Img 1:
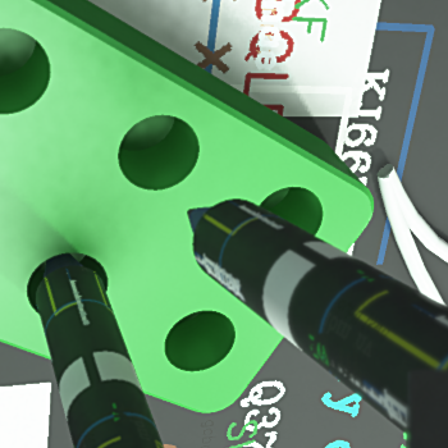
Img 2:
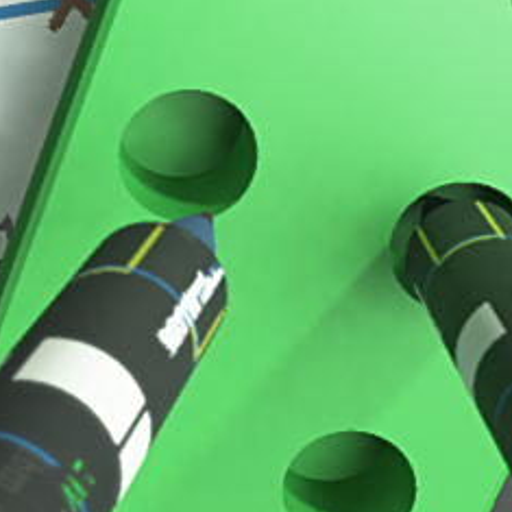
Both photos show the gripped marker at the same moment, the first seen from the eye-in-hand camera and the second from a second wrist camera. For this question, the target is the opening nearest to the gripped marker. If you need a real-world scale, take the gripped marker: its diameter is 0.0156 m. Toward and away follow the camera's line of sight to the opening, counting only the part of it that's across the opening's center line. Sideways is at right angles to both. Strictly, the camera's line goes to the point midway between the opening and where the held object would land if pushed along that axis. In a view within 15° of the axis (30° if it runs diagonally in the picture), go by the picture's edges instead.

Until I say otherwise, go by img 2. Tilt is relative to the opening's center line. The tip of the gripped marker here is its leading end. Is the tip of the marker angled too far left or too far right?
Too far right

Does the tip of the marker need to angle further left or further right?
Further left

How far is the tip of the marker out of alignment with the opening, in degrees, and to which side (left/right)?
16 degrees, right

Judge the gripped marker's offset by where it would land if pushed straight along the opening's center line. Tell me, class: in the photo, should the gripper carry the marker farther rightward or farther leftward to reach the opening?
It should carry it farther leftward.
